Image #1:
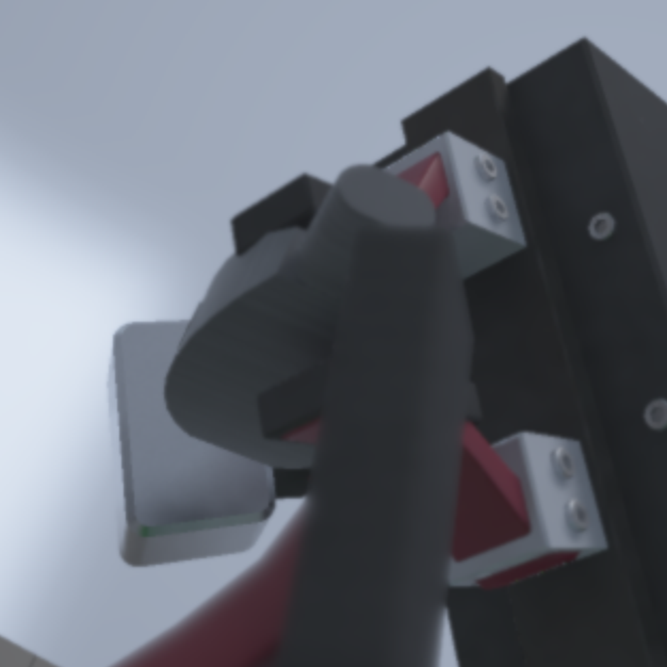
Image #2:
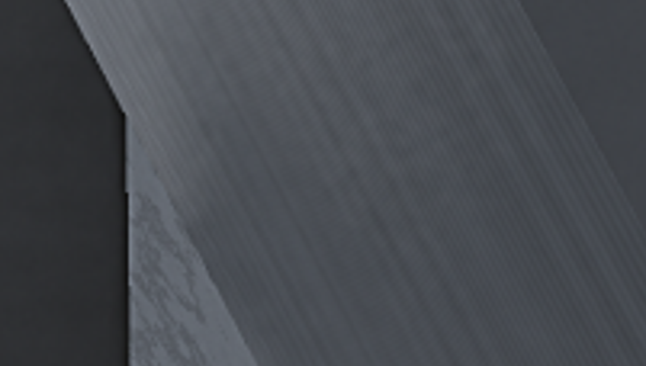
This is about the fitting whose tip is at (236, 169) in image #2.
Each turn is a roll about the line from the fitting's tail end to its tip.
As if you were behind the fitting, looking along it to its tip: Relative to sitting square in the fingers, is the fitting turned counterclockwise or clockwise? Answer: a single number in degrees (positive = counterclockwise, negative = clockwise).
29

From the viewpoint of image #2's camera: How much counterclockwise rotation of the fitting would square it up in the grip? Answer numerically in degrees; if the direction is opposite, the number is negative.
-29

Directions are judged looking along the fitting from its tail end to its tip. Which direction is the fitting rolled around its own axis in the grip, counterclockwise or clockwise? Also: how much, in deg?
Counterclockwise, 29 degrees

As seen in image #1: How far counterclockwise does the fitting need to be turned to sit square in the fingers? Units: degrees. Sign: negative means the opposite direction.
29
